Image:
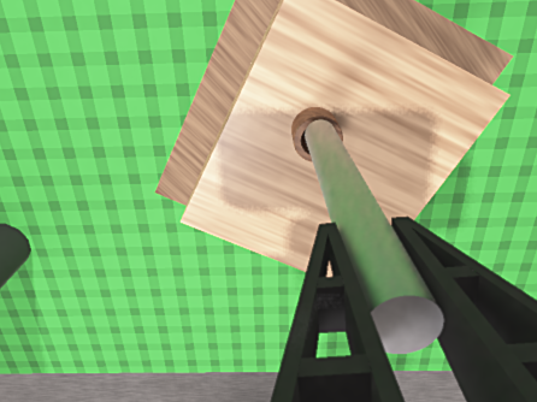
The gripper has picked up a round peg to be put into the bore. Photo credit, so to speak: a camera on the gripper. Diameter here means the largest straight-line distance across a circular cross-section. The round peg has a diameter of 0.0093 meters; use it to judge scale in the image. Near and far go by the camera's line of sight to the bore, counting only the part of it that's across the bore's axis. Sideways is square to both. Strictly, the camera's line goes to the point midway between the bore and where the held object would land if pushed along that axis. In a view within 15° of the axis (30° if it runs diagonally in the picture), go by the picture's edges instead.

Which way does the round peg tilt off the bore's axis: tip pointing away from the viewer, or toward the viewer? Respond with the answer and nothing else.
away
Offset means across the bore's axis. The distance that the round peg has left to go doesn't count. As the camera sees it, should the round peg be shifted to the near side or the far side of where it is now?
the far side
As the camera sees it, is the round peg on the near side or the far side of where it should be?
the near side
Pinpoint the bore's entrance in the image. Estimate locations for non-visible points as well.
(318, 140)
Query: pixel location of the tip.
(319, 134)
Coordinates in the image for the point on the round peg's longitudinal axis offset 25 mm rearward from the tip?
(334, 166)
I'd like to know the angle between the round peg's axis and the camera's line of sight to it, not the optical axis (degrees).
20
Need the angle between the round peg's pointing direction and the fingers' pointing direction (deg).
0
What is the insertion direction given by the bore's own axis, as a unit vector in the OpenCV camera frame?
[0.01, -0.39, 0.92]
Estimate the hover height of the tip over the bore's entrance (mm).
6.3
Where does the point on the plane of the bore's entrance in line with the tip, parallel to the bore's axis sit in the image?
(317, 127)
